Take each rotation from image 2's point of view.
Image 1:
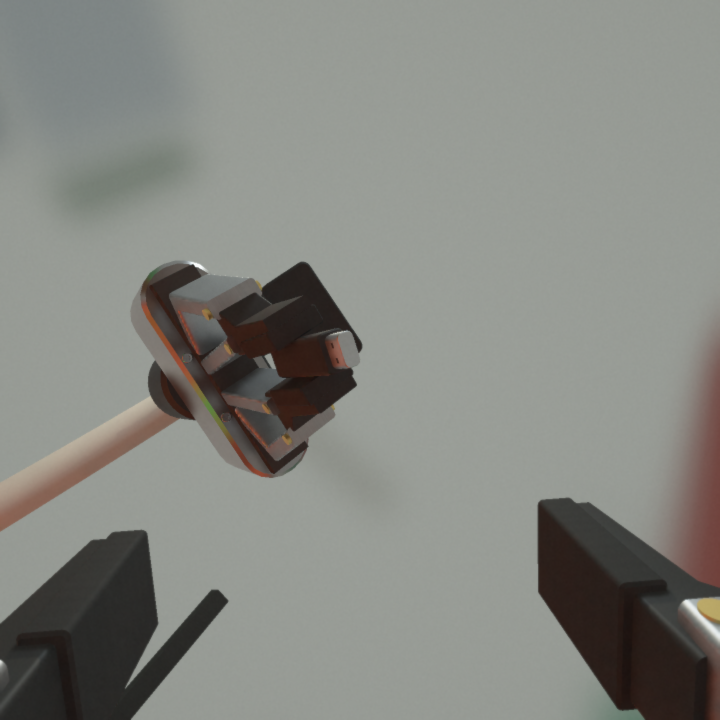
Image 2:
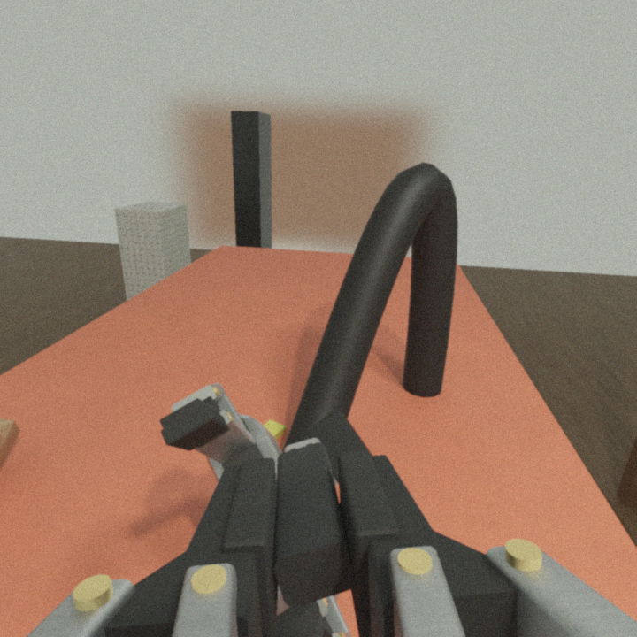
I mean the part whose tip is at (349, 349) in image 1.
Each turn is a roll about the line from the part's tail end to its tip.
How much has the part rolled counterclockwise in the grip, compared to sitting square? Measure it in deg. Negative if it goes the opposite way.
12.7

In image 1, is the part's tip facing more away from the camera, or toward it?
Toward

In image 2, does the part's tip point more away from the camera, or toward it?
Away
